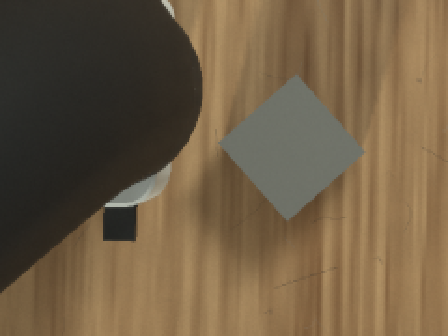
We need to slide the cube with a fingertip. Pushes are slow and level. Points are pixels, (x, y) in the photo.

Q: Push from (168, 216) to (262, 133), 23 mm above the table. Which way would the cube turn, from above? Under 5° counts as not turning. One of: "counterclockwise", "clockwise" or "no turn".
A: clockwise
